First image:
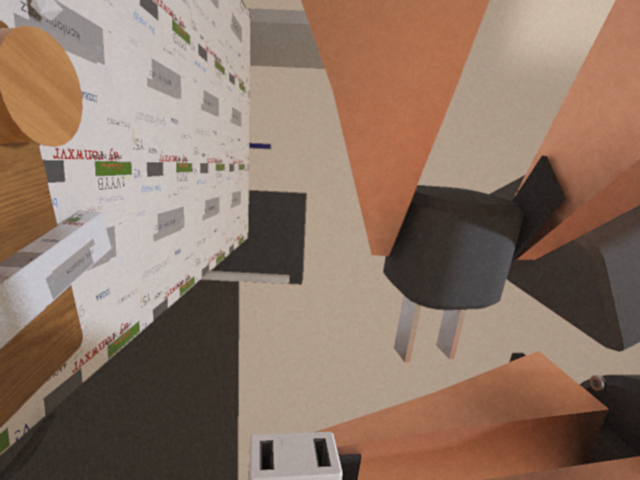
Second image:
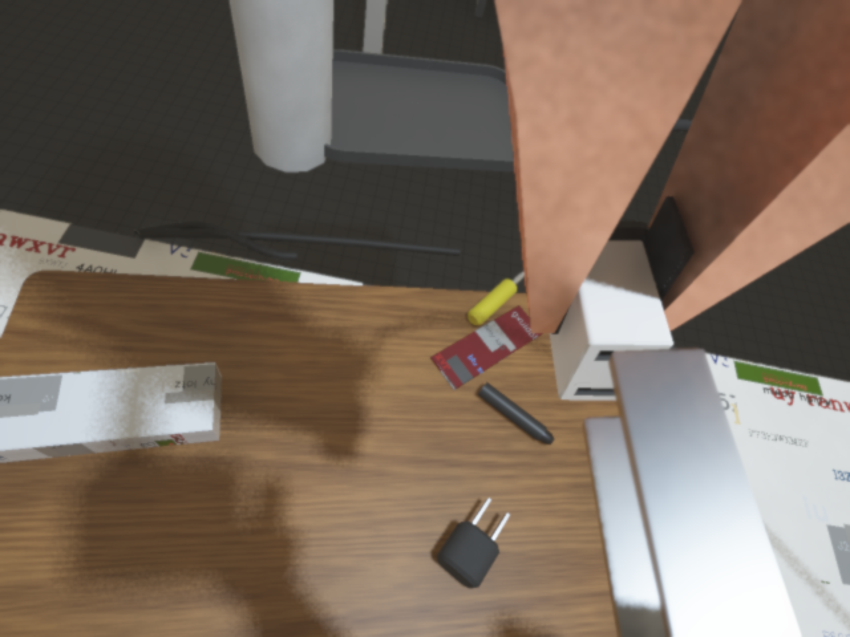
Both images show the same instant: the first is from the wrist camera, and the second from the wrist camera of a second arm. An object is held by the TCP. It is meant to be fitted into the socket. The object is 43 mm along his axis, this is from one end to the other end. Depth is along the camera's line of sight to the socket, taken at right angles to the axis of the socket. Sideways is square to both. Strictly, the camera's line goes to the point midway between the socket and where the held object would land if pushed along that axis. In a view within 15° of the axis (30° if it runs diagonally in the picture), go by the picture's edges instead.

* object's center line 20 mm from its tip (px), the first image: [438, 284]
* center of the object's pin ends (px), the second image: [632, 388]
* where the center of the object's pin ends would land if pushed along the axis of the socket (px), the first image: [411, 411]

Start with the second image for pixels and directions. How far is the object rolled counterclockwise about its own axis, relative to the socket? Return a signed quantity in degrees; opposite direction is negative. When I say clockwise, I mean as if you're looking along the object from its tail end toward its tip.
6
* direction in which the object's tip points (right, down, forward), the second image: [0.01, -0.84, 0.55]
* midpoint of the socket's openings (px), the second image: [610, 375]
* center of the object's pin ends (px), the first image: [423, 354]

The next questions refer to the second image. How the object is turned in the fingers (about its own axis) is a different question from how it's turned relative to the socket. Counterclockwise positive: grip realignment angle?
-16°

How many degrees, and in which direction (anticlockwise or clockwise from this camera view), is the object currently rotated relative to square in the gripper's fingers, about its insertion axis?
16°, anticlockwise
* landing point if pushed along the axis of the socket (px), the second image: [595, 229]

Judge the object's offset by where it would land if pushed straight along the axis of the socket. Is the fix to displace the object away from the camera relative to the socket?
Yes

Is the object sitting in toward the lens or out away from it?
in
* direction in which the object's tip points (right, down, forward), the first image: [-0.10, 0.95, 0.29]
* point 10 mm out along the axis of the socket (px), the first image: [298, 418]
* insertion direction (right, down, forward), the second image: [0.01, -0.84, 0.55]

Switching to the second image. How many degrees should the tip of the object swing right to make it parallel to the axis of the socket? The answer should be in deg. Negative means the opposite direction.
0
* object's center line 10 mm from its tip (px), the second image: [662, 514]
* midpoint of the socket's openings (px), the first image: [294, 453]

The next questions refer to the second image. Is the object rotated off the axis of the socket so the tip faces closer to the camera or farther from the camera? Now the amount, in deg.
0 degrees

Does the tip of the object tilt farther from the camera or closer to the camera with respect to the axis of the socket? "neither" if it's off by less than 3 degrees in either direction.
neither
